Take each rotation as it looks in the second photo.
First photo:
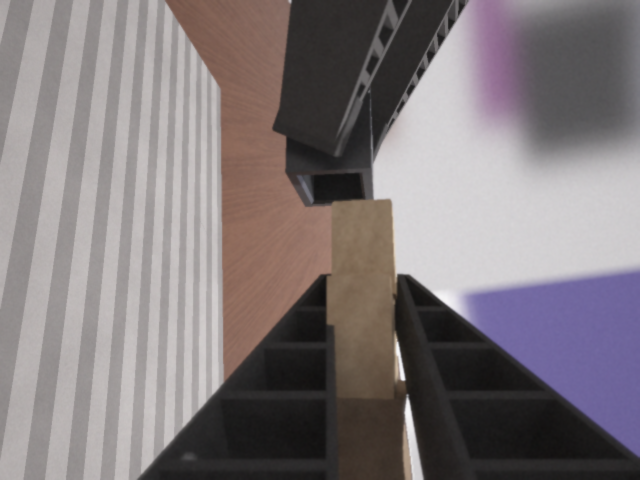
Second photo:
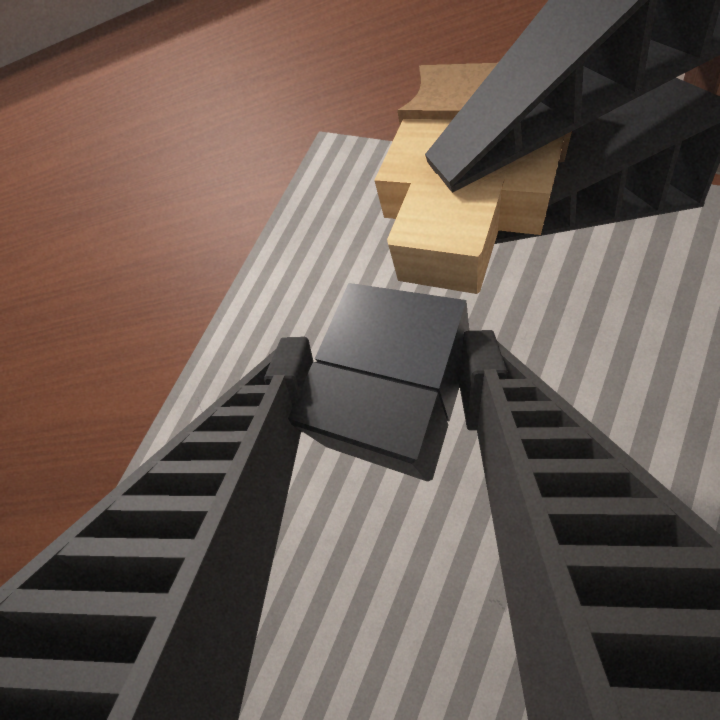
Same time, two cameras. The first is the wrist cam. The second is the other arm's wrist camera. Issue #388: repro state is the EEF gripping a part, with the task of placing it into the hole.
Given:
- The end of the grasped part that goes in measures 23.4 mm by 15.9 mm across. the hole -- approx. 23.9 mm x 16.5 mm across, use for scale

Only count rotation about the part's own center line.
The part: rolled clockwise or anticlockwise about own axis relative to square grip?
clockwise
